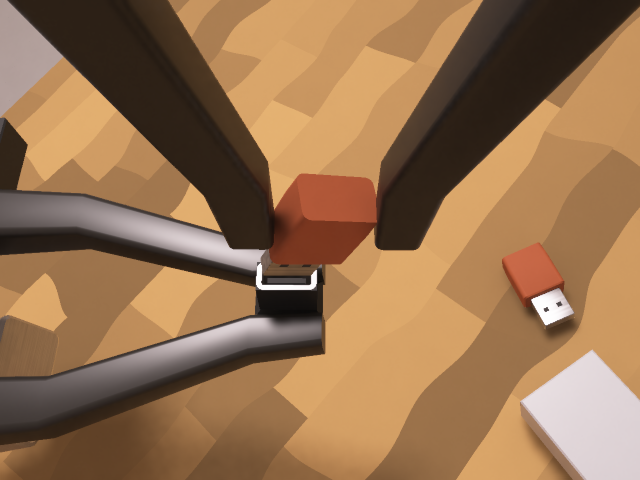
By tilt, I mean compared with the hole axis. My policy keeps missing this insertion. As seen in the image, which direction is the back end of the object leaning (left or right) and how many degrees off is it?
Right, 22 degrees
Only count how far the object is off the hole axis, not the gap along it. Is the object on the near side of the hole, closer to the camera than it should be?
Yes
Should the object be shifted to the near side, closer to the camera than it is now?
No
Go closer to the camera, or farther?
Farther.
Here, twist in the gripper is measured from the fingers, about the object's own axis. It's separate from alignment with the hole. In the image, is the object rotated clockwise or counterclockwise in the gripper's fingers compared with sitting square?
counterclockwise
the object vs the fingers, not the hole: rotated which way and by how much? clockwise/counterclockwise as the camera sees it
counterclockwise, 10°
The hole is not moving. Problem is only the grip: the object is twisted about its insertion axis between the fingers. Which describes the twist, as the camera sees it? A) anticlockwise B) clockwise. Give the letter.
A
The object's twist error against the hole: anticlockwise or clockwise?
The twist error is anticlockwise.
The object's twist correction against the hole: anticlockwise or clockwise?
The twist correction is clockwise.
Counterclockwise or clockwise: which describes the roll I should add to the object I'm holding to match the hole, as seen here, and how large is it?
Clockwise, 10°.
